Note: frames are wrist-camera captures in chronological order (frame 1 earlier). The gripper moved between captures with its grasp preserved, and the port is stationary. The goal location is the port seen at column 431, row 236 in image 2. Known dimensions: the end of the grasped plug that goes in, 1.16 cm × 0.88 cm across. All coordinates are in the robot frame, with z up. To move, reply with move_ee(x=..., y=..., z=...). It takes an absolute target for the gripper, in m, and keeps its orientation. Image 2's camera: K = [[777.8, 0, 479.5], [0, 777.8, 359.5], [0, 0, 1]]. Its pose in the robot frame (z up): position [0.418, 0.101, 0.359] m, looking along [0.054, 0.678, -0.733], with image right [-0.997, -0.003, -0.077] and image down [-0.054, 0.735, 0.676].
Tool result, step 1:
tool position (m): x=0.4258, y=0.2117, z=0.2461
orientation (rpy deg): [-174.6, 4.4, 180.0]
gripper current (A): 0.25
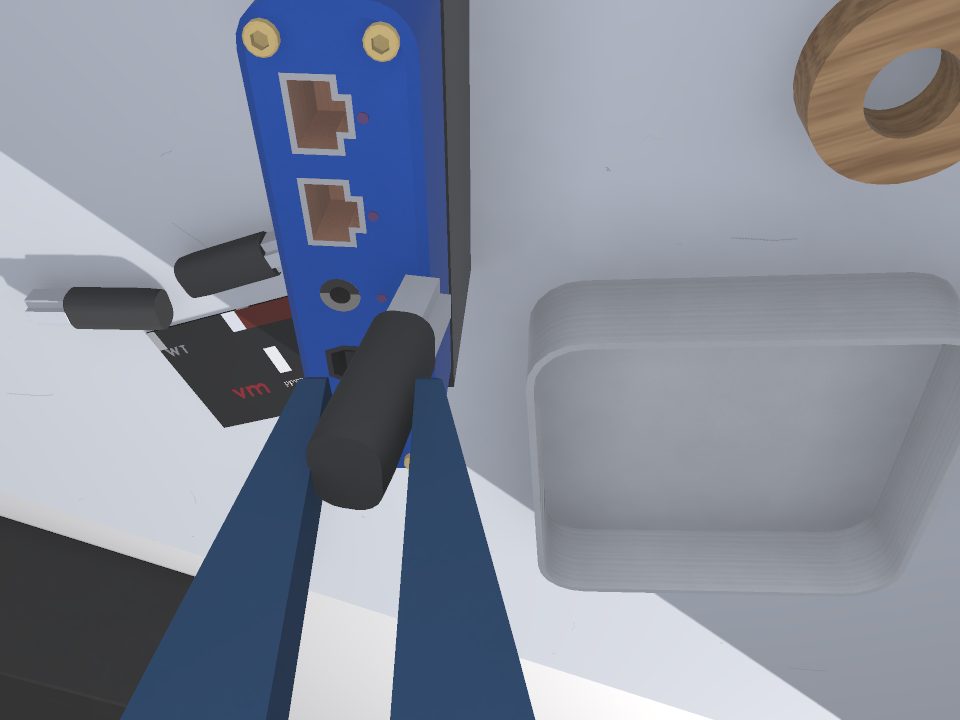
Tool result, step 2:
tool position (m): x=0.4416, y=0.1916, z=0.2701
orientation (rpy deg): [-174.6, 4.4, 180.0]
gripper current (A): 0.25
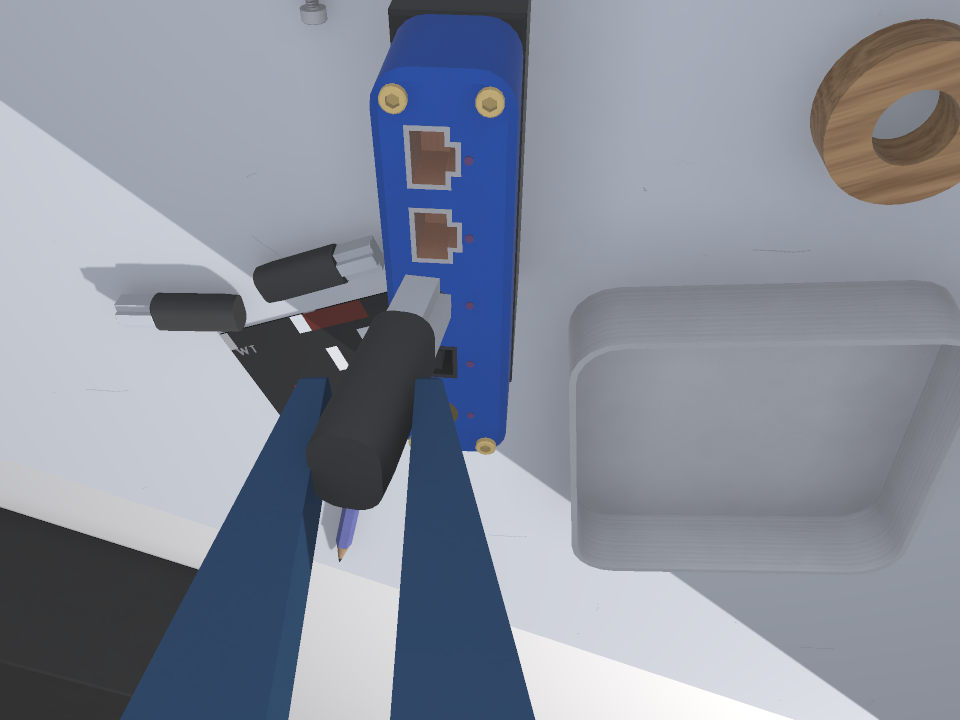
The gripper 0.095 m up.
move_ee(x=0.4416, y=0.1916, z=0.3651)
